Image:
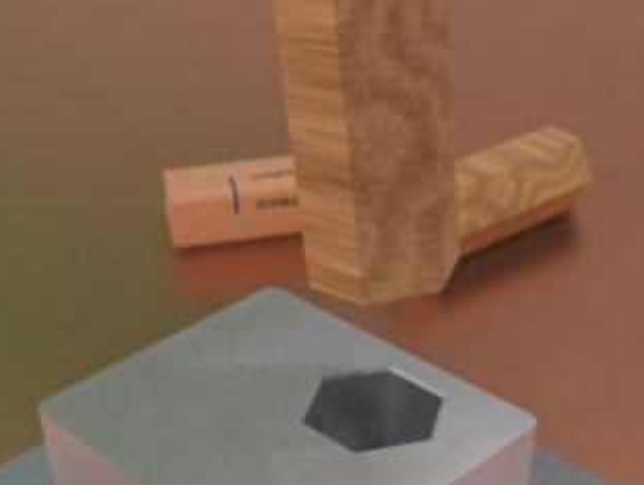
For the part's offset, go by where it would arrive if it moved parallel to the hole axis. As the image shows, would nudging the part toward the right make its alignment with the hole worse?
Yes
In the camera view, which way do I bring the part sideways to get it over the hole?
To the left
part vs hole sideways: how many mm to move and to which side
2 mm, left
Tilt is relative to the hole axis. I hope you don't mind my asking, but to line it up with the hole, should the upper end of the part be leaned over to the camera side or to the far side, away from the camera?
Camera side
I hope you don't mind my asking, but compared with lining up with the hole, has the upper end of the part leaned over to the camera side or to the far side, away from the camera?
Far side
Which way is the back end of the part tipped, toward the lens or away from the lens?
Away from the lens
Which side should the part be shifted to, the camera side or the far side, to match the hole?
The camera side, 5 mm.
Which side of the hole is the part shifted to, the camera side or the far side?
The far side, 5 mm.
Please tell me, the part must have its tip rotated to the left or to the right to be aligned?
To the left.
